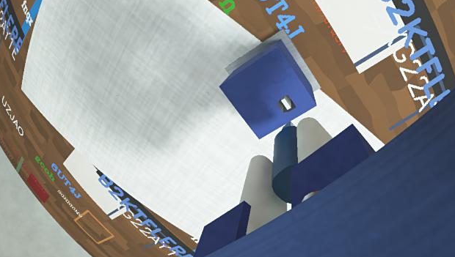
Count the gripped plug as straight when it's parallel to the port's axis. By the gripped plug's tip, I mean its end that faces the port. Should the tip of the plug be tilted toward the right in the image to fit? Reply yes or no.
yes

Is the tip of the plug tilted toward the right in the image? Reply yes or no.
no

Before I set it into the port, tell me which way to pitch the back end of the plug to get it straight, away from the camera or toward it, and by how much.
Away from the camera by 7°

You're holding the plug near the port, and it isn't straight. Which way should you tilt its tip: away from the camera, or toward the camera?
toward

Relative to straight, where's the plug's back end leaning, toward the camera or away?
It's leaning toward the camera.

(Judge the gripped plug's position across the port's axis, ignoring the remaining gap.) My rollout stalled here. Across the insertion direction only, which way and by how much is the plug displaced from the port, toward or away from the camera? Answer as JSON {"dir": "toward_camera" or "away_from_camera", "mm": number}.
{"dir": "away_from_camera", "mm": 3.5}

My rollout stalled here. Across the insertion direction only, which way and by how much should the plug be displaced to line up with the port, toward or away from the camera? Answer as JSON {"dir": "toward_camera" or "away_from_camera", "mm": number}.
{"dir": "toward_camera", "mm": 3.5}

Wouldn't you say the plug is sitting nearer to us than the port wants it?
No

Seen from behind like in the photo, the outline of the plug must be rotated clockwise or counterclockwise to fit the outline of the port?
clockwise

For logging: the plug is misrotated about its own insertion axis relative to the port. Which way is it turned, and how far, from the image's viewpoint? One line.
counterclockwise 8 degrees

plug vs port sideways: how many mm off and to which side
2.4 mm, right

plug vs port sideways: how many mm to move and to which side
2.4 mm, left

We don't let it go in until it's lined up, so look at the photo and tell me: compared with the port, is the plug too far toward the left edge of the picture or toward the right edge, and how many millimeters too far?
Toward the right edge, 2.4 mm
